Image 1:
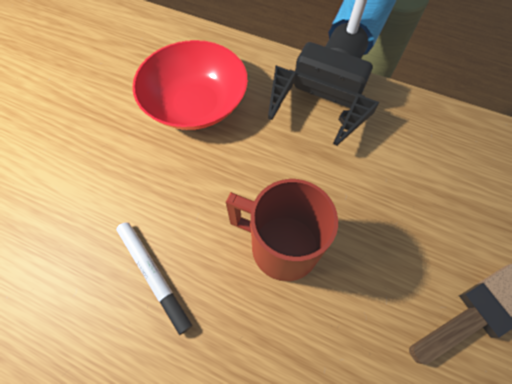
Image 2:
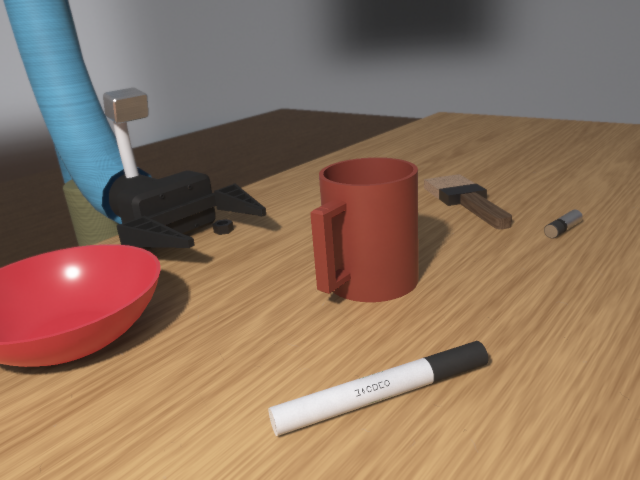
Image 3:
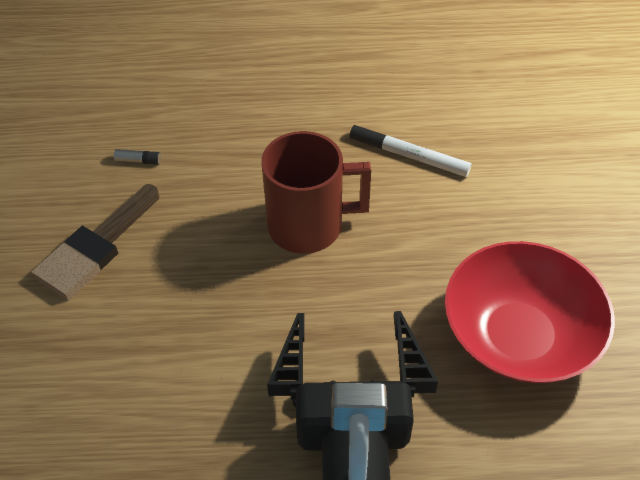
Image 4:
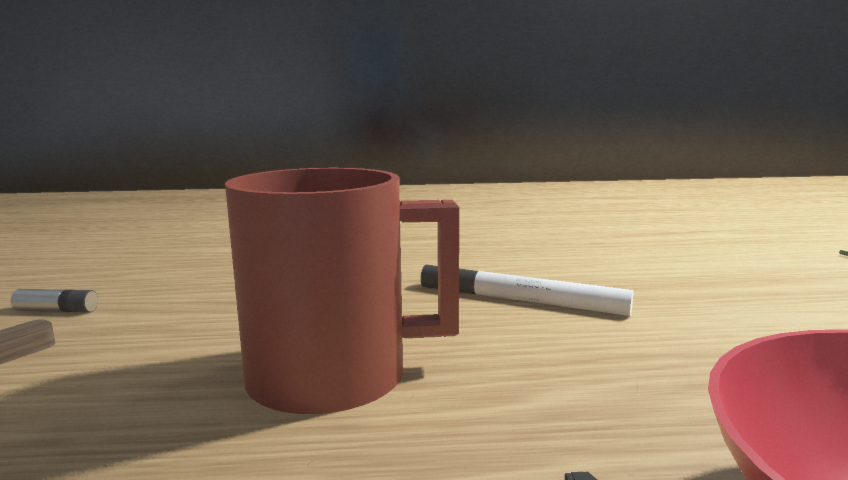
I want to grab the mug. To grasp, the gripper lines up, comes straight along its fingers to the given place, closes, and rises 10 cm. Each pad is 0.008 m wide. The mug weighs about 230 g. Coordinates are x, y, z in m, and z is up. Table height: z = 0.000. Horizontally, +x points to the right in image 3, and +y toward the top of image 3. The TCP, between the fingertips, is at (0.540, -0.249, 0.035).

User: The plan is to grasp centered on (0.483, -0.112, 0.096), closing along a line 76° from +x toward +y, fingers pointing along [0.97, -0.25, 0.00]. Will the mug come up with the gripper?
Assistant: Yes
